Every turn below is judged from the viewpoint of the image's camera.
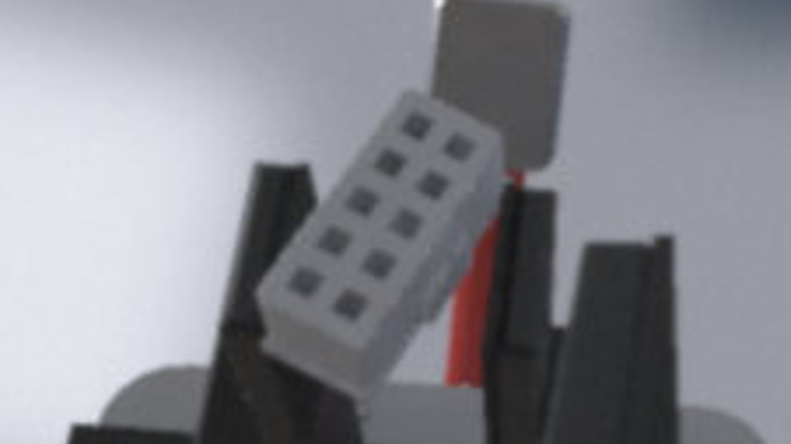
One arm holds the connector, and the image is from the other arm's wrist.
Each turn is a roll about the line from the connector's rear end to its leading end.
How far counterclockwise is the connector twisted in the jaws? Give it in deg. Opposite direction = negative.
-24
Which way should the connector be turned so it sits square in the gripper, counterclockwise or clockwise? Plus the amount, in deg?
Counterclockwise, 24°
